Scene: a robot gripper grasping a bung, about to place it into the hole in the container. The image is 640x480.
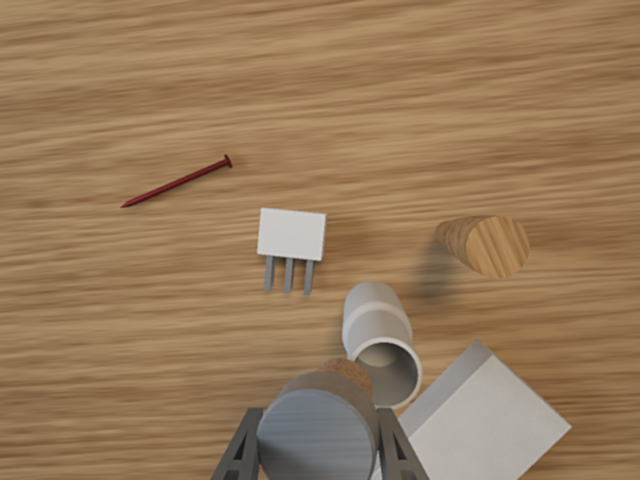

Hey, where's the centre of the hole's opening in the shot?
(384, 374)

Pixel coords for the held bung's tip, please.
(341, 388)

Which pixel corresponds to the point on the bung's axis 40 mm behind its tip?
(318, 440)

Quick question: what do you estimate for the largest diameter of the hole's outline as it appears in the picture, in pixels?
67 px

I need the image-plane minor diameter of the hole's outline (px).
64 px

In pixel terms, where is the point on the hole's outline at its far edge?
(386, 406)

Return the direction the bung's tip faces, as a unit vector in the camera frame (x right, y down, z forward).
[0.21, -0.07, 0.98]

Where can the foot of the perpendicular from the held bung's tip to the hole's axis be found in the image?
(385, 378)

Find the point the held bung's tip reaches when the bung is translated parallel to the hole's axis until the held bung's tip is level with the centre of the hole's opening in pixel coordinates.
(341, 384)

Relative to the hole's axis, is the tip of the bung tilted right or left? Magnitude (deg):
Right, 8°

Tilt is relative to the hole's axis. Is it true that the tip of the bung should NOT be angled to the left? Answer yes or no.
no

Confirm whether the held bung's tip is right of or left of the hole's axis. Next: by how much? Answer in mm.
Left, 16.7 mm

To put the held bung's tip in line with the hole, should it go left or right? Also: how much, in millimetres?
Right, 16.7 mm

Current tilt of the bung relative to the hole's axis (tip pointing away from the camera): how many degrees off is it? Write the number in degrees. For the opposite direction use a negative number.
1

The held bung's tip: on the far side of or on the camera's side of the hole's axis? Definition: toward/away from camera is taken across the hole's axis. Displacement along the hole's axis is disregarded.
Far side
